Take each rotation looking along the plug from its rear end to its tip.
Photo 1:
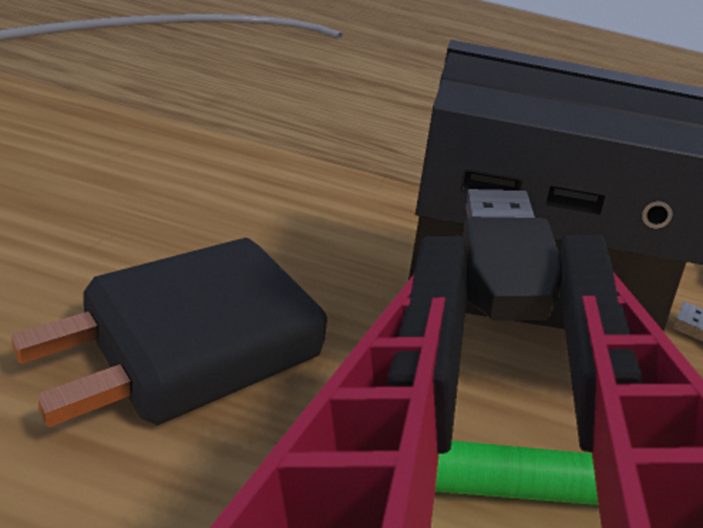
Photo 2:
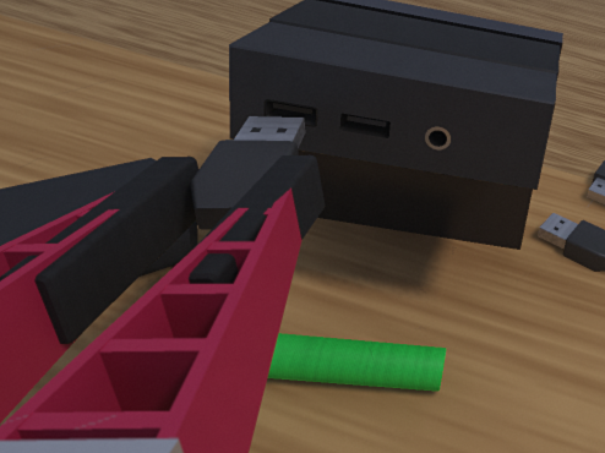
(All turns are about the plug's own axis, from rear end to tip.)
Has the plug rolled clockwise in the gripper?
yes
